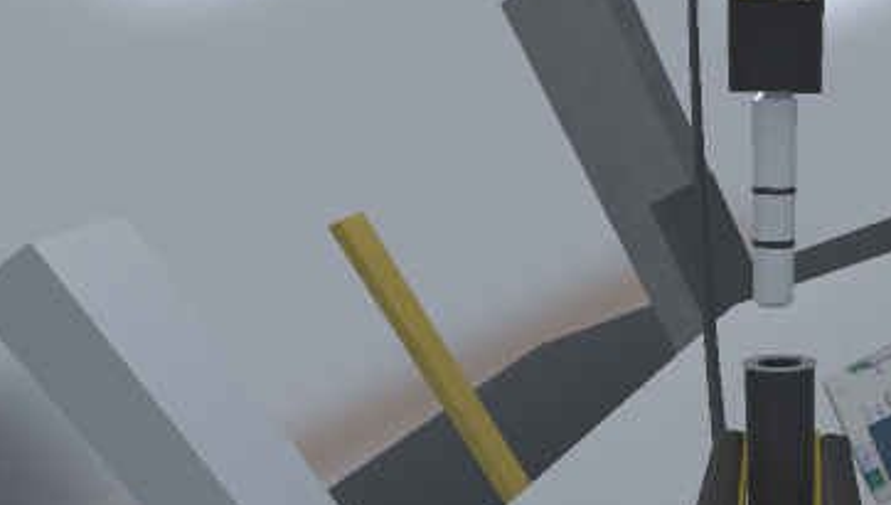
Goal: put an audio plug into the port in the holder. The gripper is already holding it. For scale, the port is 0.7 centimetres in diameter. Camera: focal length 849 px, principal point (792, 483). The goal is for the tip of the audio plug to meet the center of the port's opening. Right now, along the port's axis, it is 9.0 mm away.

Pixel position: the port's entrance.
(779, 362)

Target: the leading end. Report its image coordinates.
(772, 305)

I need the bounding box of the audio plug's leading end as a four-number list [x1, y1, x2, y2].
[758, 302, 787, 308]

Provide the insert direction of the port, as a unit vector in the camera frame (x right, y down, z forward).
[0.01, 0.93, 0.36]

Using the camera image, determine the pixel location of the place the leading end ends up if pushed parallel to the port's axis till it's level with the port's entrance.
(773, 362)

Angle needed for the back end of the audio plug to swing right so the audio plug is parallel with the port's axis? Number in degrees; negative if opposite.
-1

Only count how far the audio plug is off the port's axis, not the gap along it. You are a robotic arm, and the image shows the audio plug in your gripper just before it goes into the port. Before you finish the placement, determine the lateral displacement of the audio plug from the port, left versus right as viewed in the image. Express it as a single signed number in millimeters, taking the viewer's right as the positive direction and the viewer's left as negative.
-0.9 mm

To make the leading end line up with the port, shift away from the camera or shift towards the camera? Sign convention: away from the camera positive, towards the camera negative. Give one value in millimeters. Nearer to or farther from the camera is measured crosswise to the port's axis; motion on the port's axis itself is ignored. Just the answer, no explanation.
-0.3
